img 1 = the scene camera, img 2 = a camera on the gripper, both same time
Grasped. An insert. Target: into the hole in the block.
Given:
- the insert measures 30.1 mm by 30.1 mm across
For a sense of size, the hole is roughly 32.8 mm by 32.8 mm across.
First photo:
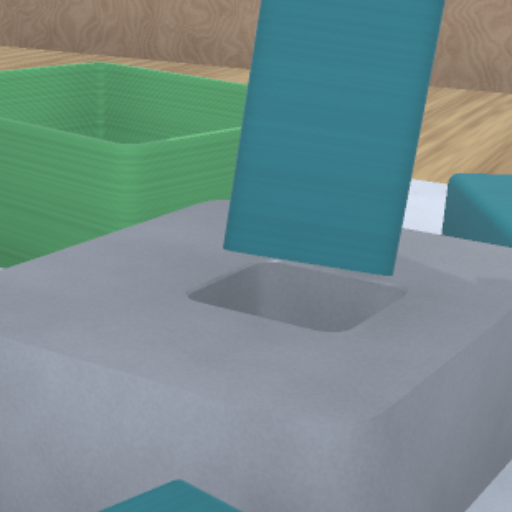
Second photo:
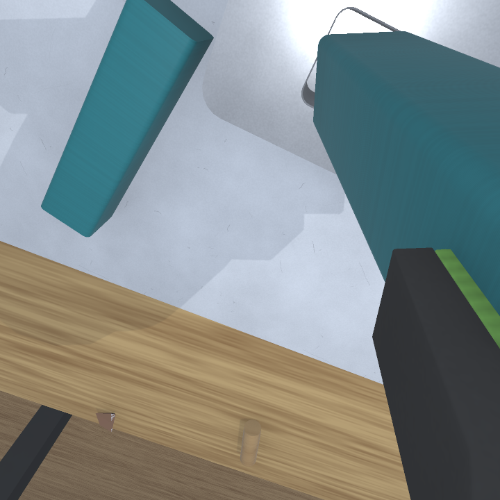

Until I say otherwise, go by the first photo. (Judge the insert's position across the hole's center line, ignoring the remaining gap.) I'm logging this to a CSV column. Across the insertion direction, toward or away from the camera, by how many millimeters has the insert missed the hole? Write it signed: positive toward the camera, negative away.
0.7
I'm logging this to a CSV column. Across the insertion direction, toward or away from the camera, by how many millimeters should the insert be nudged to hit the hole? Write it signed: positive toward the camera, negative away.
-0.7
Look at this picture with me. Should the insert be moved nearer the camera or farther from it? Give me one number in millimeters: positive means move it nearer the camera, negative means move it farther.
-0.7 mm
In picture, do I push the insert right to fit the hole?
No
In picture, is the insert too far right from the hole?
Yes
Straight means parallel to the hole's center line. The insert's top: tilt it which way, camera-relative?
Toward the camera.
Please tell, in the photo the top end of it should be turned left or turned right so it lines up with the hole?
left
